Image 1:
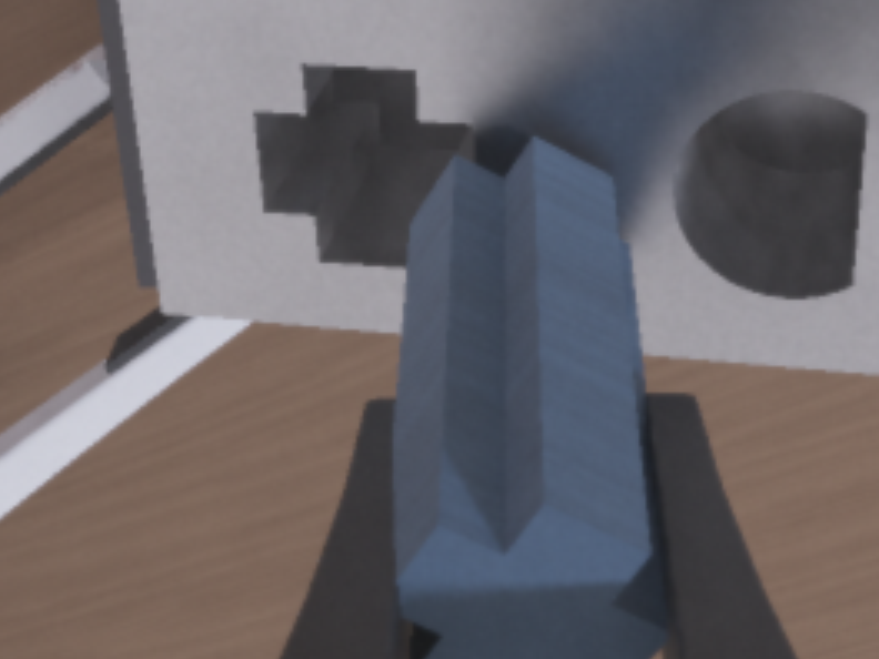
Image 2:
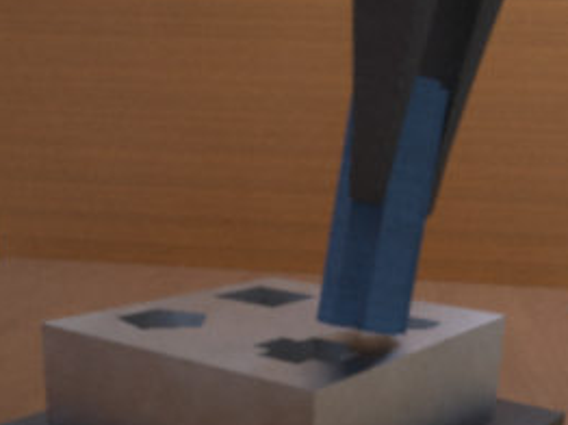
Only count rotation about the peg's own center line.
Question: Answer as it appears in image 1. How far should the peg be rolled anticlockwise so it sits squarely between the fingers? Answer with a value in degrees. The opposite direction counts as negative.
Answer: 32
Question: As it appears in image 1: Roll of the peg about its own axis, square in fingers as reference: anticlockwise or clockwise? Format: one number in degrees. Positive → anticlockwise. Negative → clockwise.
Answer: -32
